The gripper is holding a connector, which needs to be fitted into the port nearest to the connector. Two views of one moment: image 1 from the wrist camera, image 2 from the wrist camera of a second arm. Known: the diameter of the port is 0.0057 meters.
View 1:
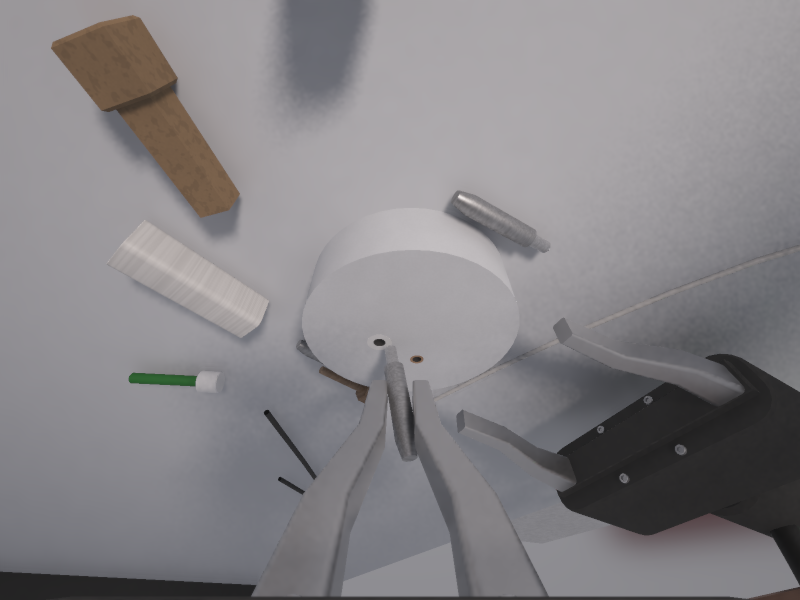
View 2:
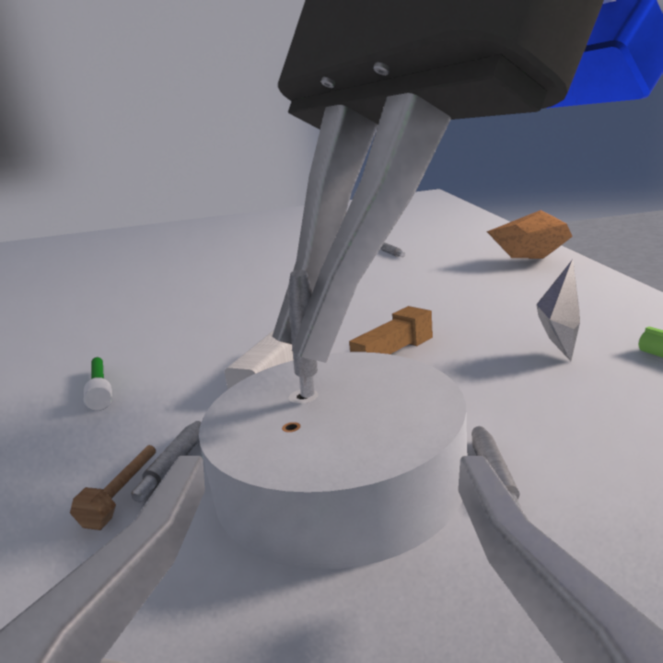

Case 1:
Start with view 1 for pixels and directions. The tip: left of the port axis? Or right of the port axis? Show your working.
Tip at (390, 347), port at (379, 342)
Gap along the axis ≈ 2.9 mm
Pushed straight in, it lands at (390, 342)
Its miss has a component of 10.9 px right
Scale that way ≈ 2.13 px/mm
Offset = 10.9 / 2.13 = 5.1 mm
Answer: Right
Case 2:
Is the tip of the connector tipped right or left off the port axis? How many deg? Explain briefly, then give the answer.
Tip at (390, 347)
50 mm back along its center line: (409, 457)
If it were straight, that would be at (387, 458)
The difference has a component of 22.2 px right
At about 2.75 px/mm, that's 22.2 / 2.75 = 8.1 mm
Its rear end leans asin(8.1 / 50) = 9° that way, so its tip points left
Answer: 9 deg left
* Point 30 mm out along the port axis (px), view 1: (376, 400)
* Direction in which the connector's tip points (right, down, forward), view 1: [-0.16, -0.70, 0.70]
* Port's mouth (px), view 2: (303, 396)
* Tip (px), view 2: (307, 394)
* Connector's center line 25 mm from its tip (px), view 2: (303, 338)
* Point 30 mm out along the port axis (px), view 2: (292, 325)
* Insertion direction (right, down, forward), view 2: [0.11, 0.92, 0.36]
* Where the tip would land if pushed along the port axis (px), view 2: (308, 401)
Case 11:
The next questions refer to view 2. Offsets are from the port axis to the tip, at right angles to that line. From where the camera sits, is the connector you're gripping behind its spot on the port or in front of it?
In front
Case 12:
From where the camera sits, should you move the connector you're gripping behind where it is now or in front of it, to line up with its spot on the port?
Behind
